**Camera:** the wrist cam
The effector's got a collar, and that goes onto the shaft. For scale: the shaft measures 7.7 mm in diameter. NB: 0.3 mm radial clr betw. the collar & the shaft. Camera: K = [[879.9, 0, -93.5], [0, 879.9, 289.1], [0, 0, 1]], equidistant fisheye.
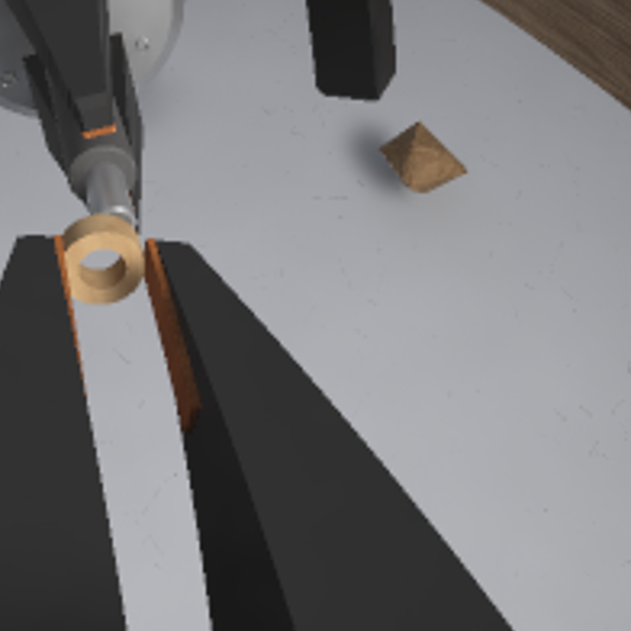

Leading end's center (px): [98, 249]
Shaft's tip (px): [115, 226]
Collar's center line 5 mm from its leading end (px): [101, 265]
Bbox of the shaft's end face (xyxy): [97, 212, 133, 241]
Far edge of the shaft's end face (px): [118, 240]
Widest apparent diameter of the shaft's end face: 36 px
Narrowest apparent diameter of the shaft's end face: 28 px
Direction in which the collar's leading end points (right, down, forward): [0.08, -0.58, 0.81]
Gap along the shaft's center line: 1.9 mm
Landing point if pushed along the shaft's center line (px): [97, 243]
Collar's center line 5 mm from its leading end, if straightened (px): [102, 267]

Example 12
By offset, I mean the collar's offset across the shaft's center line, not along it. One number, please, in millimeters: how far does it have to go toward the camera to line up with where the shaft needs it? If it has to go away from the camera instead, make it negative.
+2.6 mm

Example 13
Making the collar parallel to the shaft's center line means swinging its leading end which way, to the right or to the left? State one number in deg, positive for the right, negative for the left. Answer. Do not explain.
0
